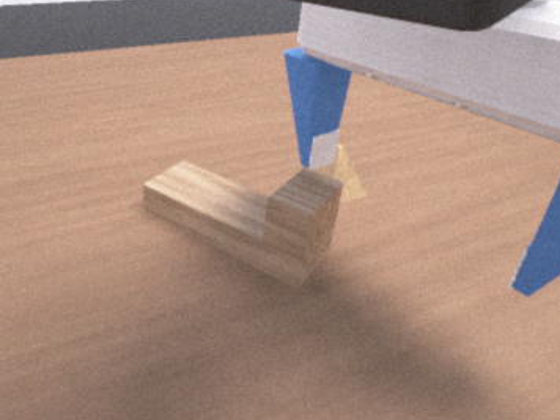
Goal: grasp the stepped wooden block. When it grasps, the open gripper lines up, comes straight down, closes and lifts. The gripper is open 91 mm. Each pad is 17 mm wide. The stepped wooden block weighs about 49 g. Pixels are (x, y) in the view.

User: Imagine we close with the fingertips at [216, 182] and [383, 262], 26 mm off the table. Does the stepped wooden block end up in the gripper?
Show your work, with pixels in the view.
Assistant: Way in: clear.
The fingers overlap it by 16 mm from their tips.
Width at the pads: 21 mm
Once gripped, the pads press on it head-on.
Weight: about 49 g
Center of mass: [247, 214], 30 mm horizontally from the middle of where it's gripped
The pads can hold that.
Answer: Yes
